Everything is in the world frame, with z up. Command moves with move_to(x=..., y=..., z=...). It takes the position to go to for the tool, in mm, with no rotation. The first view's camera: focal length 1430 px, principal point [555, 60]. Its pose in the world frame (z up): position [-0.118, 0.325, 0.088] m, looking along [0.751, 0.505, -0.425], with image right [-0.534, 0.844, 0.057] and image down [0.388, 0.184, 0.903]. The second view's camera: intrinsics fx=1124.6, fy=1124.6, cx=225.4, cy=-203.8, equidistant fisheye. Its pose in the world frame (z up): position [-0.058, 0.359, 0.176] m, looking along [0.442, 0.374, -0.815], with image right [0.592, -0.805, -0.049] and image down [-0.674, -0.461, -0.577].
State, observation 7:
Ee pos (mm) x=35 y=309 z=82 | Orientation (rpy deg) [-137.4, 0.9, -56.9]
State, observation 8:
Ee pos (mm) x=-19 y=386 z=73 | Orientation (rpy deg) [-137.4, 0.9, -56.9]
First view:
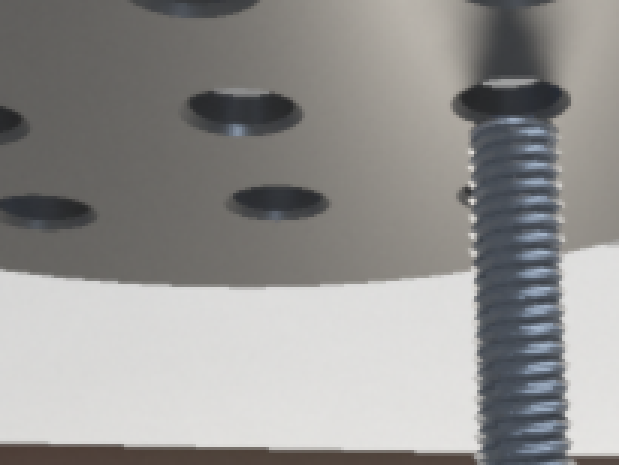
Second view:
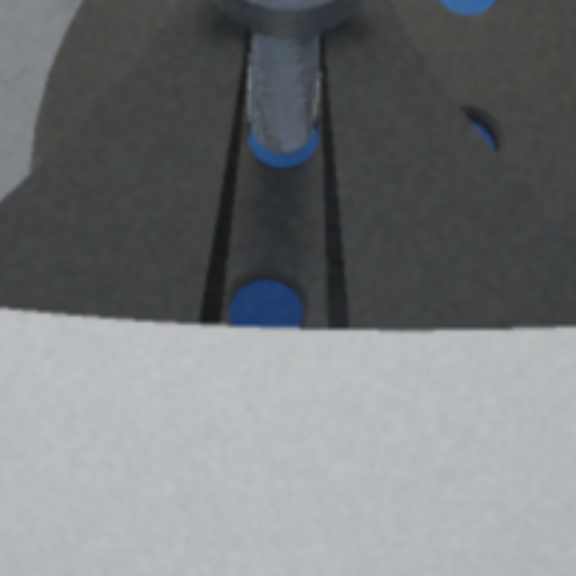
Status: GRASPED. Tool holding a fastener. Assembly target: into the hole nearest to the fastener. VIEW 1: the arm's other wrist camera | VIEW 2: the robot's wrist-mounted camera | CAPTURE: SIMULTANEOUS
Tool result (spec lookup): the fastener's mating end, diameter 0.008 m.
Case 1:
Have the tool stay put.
move_to(x=-19, y=386, z=73)

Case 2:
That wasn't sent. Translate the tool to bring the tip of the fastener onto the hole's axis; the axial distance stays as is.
move_to(x=-19, y=386, z=73)
